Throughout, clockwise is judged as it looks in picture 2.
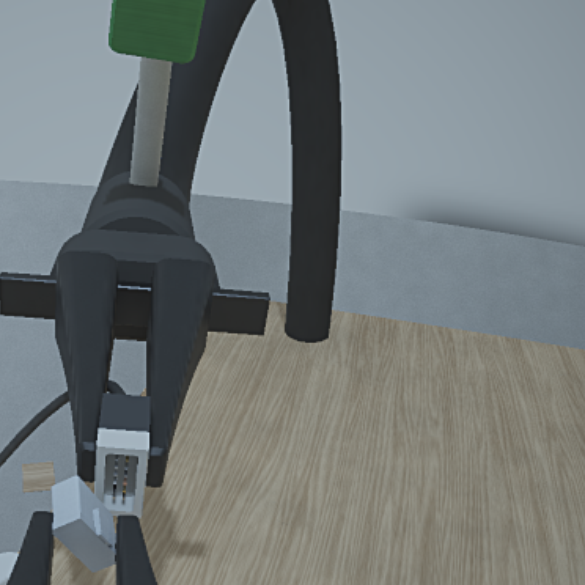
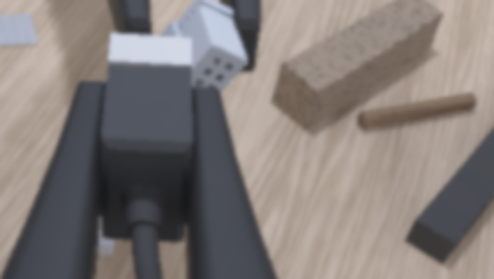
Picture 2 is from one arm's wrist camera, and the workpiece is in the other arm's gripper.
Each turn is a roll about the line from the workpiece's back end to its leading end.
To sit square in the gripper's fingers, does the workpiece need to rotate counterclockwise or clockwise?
Counterclockwise

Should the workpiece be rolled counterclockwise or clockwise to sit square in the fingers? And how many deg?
32 degrees counterclockwise
